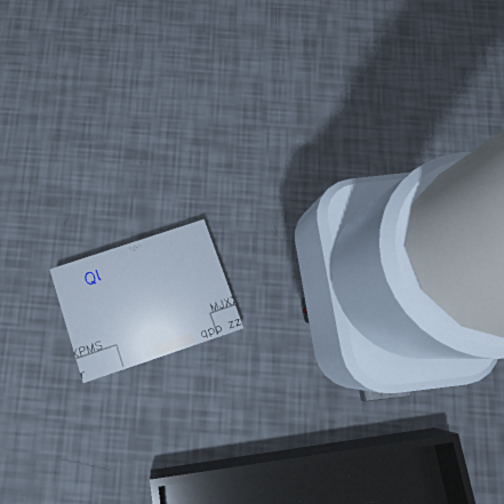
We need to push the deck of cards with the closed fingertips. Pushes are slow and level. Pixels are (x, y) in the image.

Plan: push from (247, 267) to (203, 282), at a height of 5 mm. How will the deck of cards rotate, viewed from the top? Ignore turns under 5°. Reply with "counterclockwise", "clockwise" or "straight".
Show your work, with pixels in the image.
In the image, it goes mostly left.
The center of mass is at (146, 300).
The push's line passes through the center of mass.
Pushing left, through the center of mass, slides it with almost no turn.
Answer: straight
